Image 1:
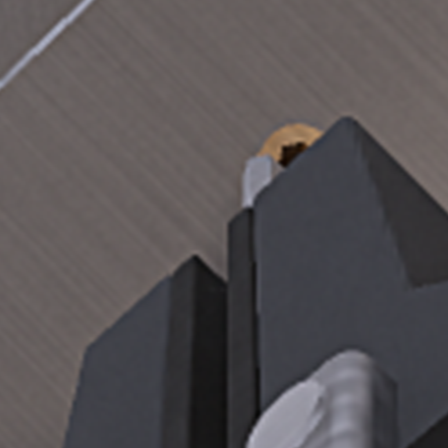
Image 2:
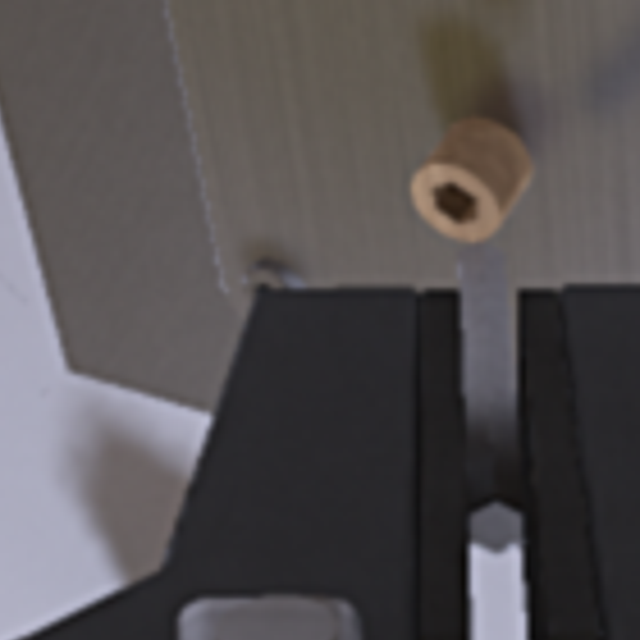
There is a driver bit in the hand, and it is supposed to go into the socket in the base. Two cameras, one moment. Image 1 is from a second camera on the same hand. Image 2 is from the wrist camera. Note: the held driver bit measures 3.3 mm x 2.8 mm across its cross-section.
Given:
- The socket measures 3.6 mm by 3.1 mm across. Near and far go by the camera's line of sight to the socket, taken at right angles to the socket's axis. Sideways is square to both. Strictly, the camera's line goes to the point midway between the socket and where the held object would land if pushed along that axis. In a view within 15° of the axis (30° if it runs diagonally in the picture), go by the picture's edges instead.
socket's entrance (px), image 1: (298, 162)
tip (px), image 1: (263, 172)
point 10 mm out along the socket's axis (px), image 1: (315, 133)
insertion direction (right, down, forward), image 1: [-0.08, 0.23, 0.97]
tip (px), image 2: (481, 263)
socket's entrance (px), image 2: (455, 203)
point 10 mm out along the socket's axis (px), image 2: (383, 304)
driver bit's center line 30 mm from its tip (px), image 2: (493, 489)
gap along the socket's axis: 3 mm
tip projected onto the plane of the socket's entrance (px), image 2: (504, 228)
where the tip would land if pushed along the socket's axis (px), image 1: (259, 181)

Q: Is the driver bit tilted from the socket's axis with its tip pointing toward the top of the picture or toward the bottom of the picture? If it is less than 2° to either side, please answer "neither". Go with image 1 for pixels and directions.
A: up

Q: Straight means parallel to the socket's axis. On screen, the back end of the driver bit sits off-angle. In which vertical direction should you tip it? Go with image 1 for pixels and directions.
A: Up

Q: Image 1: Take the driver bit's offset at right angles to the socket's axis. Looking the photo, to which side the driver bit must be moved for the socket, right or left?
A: Right

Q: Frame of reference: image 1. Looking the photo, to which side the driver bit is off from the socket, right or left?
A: Left

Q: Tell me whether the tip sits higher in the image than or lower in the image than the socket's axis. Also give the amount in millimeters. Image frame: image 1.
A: lower, 2 mm

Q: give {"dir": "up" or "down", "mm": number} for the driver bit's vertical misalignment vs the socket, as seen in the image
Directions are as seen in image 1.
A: {"dir": "down", "mm": 2}

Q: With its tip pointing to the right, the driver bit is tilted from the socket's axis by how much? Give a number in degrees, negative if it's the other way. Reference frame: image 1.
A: 4

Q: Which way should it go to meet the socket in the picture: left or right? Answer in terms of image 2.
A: Left
